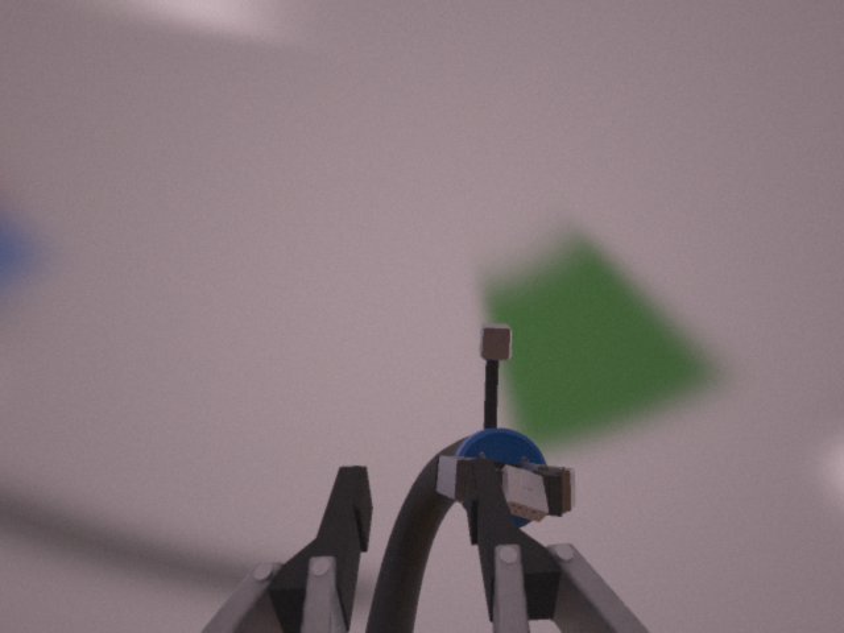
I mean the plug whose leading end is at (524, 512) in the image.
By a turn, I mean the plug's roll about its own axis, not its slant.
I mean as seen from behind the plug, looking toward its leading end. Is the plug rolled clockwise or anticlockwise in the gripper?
Anticlockwise
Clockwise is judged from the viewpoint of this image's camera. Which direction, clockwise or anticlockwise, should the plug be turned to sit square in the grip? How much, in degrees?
16° anticlockwise
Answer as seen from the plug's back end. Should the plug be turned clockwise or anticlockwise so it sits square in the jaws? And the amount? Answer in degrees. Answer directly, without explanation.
16° clockwise
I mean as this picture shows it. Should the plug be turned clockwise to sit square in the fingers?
No
